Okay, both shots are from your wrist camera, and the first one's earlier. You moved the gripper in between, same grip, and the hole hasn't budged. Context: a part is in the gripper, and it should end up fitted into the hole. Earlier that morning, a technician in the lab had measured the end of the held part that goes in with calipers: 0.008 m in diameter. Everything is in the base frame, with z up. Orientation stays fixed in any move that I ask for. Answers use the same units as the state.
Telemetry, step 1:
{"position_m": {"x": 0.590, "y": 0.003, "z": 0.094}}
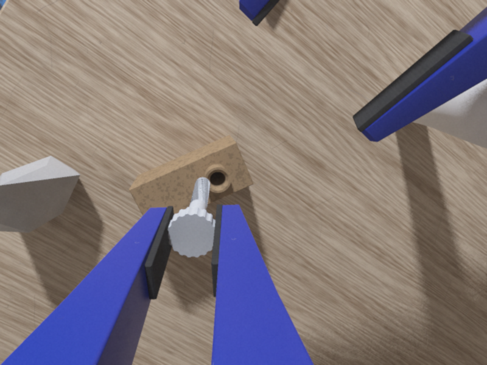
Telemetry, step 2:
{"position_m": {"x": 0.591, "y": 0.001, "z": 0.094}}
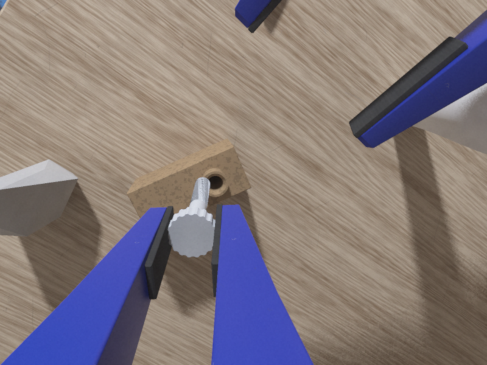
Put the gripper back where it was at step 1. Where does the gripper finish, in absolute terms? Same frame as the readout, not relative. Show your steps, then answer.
Now at {"x": 0.591, "y": 0.001, "z": 0.094}
Move by {"x": -0.001, "y": 0.002, "z": 0.000}
x: 0.591 - 0.001 = 0.590
y: 0.001 + 0.002 = 0.003
z: 0.094 + 0.000 = 0.094
So: {"x": 0.590, "y": 0.003, "z": 0.094}

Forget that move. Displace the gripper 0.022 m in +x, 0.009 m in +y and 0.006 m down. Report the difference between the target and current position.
{"x": 0.022, "y": 0.009, "z": -0.006}
